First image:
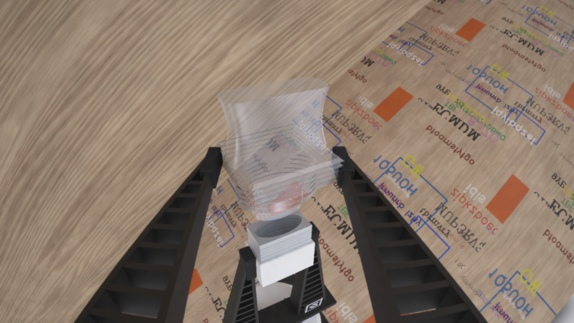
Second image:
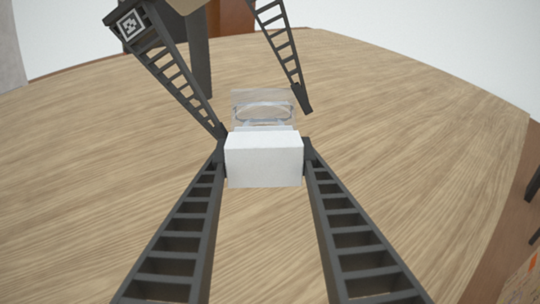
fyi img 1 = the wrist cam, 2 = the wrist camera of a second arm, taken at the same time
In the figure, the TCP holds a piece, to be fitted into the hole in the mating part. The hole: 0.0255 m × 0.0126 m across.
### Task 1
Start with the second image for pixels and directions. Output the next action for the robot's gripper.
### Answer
It's lined up and straight, so push it straight in.

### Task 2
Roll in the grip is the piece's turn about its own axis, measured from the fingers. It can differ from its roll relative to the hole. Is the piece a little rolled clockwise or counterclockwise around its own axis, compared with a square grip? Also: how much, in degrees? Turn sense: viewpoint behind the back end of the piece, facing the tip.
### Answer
Counterclockwise, 27°
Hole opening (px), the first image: (279, 225)
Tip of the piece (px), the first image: (278, 209)
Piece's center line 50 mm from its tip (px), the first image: (275, 110)
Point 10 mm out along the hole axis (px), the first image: (278, 210)
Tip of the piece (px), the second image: (263, 133)
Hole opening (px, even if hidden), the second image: (263, 140)
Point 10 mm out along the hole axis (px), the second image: (263, 134)
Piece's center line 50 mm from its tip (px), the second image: (263, 110)
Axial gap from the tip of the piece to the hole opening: 10.5 mm
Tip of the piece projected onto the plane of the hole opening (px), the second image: (263, 140)
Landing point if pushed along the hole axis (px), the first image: (279, 225)
